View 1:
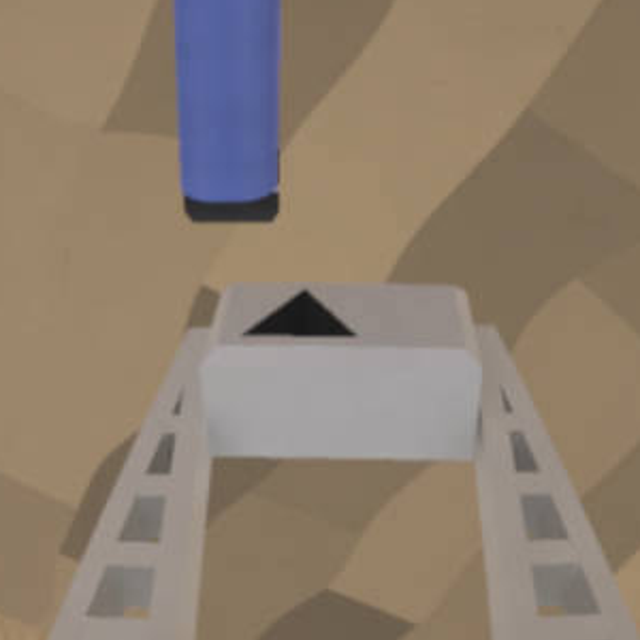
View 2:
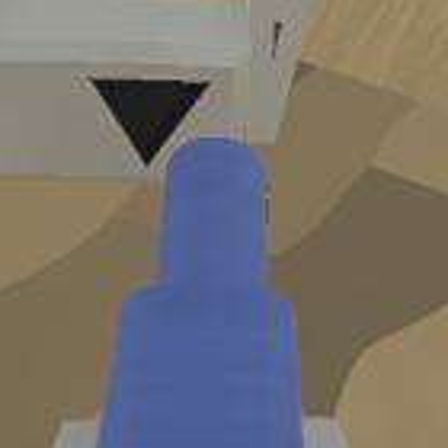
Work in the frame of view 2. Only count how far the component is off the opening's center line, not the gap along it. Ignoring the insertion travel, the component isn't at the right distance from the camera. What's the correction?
Bring it closer to the camera.

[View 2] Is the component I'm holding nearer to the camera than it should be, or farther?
It's farther than it should be.

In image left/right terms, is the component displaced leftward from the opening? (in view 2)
No

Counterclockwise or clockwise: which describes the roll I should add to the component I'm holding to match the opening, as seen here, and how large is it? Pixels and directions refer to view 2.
Clockwise, 4°.

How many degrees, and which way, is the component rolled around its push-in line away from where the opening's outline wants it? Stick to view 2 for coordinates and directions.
4° counterclockwise.

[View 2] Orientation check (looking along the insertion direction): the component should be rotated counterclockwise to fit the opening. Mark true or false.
False

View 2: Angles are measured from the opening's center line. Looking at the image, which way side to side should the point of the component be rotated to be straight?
Left

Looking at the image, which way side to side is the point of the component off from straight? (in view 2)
Right
